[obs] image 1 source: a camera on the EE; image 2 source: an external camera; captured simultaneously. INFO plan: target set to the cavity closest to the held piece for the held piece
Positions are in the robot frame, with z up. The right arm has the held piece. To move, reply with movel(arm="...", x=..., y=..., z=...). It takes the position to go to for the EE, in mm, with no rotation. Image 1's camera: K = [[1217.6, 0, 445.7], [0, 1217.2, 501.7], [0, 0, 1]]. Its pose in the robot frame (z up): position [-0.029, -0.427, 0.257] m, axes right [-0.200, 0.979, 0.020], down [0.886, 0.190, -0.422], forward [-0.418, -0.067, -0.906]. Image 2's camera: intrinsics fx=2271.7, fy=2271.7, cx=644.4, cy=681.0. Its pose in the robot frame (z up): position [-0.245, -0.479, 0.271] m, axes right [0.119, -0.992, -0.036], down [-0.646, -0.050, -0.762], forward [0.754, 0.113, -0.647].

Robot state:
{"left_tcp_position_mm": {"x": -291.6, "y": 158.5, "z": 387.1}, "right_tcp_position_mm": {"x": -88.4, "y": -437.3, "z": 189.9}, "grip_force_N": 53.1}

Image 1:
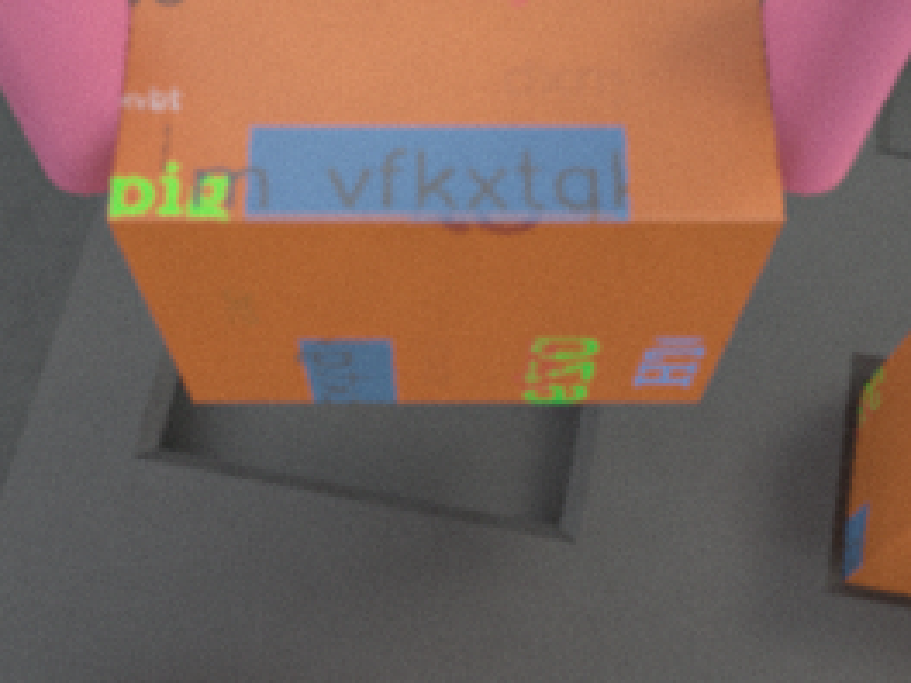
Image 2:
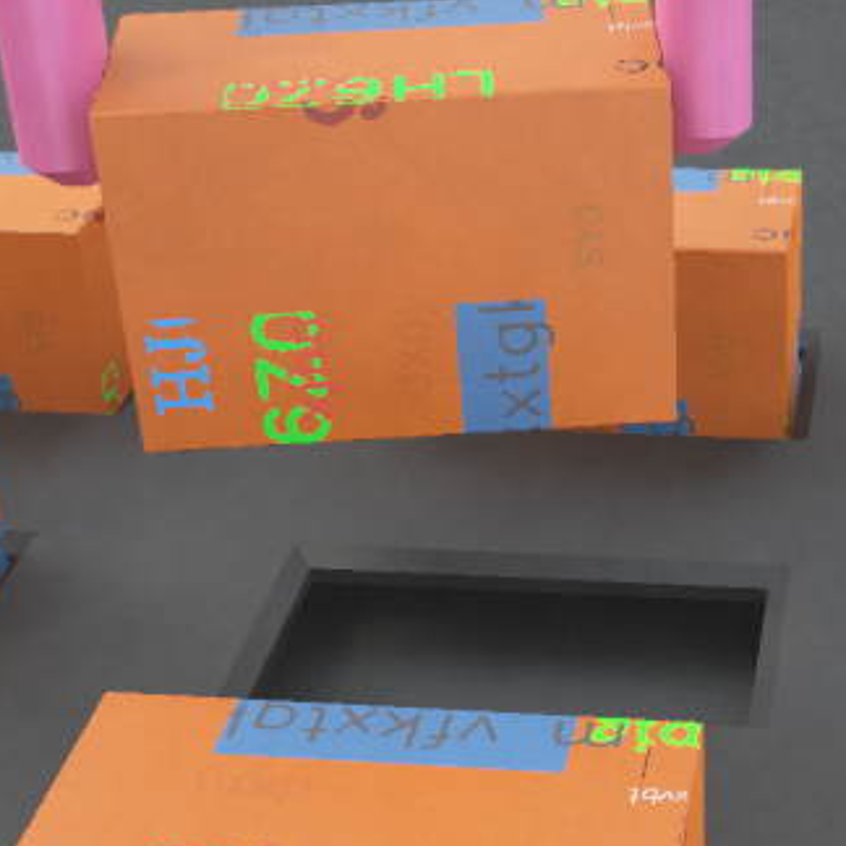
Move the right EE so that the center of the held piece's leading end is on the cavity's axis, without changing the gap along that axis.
movel(arm="right", x=-88.6, y=-444.6, z=189.9)

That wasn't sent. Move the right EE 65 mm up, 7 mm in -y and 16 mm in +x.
movel(arm="right", x=-72.4, y=-444.3, z=254.9)
